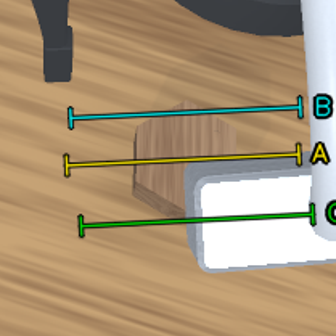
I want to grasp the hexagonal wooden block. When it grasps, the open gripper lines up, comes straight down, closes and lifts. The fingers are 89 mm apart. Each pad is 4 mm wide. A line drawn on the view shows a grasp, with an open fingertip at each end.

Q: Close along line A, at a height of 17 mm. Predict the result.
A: It's held firmly, and lifts cleanly.
